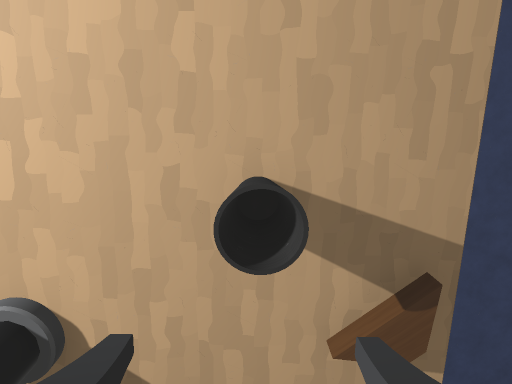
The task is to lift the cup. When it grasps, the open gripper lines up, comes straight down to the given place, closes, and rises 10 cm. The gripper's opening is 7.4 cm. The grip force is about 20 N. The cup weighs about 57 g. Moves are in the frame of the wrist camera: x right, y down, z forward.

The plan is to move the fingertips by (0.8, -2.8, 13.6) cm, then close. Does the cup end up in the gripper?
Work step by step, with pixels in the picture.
Open fingertips: (212, 221) and (310, 223)
Their height above the table: 7.9 cm
Way in: clear.
The fingers overlap it by 1.8 cm from their tips.
Width at the pads: 6.5 cm
Once gripped, the pads press on it head-on.
Weight: about 57 g
Center of mass: (259, 212), 0.3 cm horizontally from the middle of where it's gripped
The pads can hold that.
Answer: Yes

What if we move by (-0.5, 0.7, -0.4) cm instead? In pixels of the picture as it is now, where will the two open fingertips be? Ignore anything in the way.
(114, 371) and (344, 373)

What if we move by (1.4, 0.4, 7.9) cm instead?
(210, 287) and (338, 289)

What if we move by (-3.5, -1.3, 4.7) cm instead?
(95, 271) and (251, 273)

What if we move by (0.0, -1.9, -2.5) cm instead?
(97, 314) and (384, 318)

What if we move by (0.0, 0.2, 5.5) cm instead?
(174, 297) and (322, 299)

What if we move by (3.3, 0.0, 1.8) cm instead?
(236, 321) and (425, 324)

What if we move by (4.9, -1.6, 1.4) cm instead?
(279, 282) and (474, 285)
